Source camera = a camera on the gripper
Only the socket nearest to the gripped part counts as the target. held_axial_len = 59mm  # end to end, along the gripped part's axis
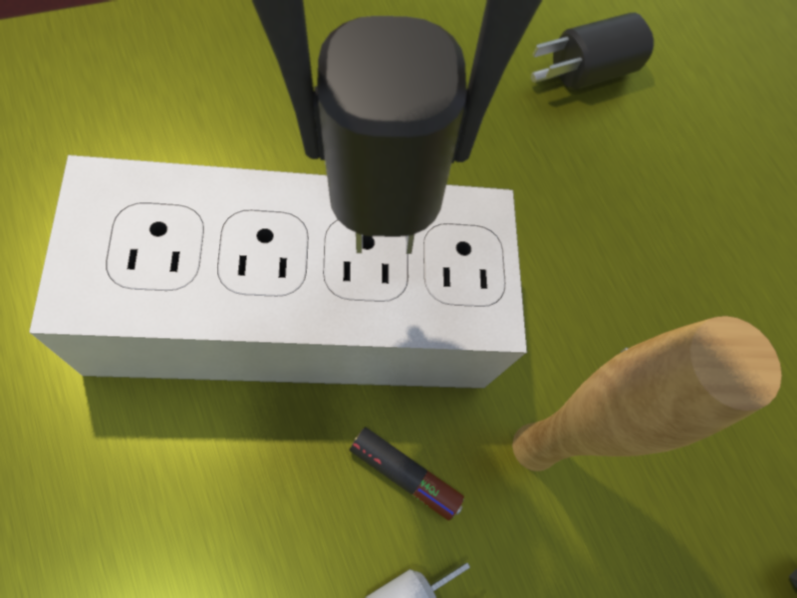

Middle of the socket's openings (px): (366, 258)
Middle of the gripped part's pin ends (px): (384, 225)
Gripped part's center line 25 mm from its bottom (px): (386, 173)
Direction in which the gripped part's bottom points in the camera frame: [-0.05, 0.36, 0.93]
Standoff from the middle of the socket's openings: 44 mm
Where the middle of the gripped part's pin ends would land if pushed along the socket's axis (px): (365, 290)
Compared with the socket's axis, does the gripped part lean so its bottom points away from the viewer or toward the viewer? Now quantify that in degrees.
2° away
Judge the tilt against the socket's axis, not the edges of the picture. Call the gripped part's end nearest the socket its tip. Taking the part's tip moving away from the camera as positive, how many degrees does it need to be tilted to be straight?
-2°
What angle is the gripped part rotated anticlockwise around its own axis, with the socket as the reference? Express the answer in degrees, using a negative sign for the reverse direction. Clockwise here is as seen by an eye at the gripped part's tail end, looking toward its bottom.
0
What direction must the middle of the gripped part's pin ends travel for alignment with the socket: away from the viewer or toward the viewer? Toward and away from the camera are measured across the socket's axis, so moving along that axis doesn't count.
Away
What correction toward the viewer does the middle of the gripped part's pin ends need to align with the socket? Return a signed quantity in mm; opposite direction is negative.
-11
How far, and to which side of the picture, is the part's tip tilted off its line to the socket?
6° to the right
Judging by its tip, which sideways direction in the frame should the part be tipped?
Left
